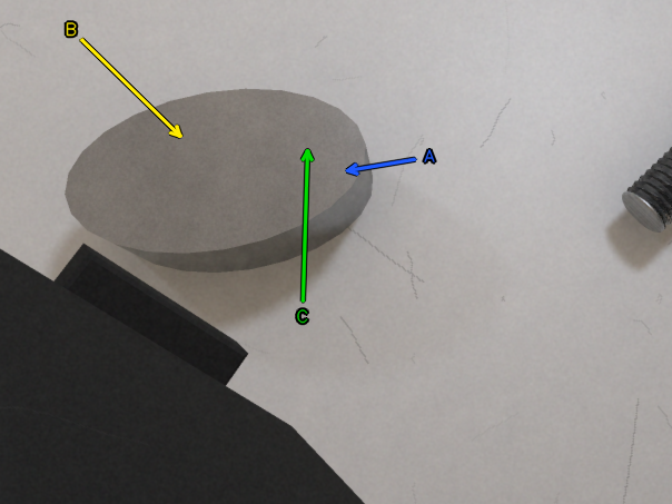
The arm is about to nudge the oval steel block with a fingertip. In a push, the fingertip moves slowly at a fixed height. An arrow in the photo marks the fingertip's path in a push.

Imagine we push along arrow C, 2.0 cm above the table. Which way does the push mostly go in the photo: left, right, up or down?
up

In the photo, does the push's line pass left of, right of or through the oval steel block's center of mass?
Right of it

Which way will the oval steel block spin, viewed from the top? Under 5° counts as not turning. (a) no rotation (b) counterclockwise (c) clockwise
b
